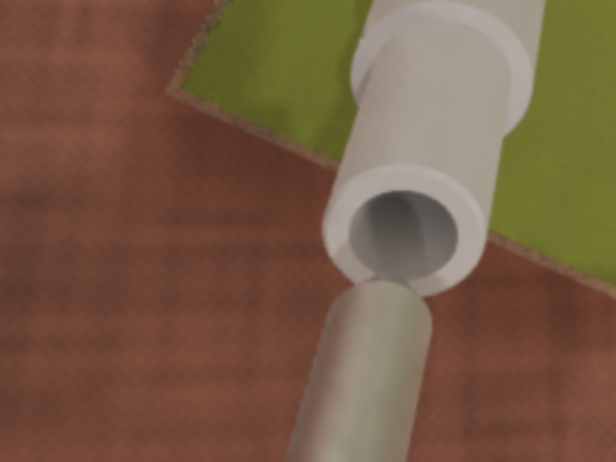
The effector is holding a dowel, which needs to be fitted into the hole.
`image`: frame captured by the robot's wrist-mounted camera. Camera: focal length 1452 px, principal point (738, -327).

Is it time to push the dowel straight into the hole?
Yes. It's lined up and straight, so slide it straight in.
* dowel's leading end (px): (390, 279)
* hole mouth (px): (403, 235)
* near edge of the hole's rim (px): (414, 191)
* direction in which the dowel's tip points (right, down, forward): [-0.05, -0.31, 0.95]
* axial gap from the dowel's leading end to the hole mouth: 5 mm
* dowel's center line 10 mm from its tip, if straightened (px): (365, 379)
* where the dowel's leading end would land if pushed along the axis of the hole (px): (402, 234)
